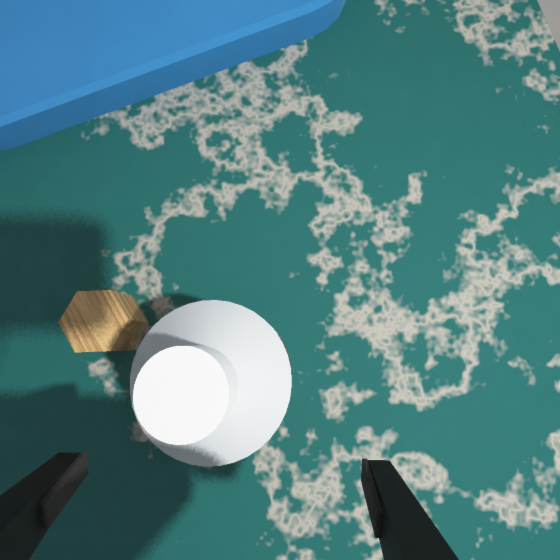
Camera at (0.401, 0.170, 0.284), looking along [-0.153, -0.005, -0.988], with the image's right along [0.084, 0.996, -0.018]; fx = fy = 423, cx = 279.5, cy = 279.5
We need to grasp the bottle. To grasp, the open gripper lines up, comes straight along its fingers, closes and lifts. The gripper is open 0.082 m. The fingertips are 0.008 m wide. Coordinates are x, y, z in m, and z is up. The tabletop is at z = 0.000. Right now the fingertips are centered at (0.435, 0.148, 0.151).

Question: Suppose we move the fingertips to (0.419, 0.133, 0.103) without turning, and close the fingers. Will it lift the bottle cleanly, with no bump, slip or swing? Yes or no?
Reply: Yes

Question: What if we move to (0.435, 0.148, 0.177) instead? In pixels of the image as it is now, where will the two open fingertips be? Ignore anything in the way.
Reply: (38, 491) and (379, 500)
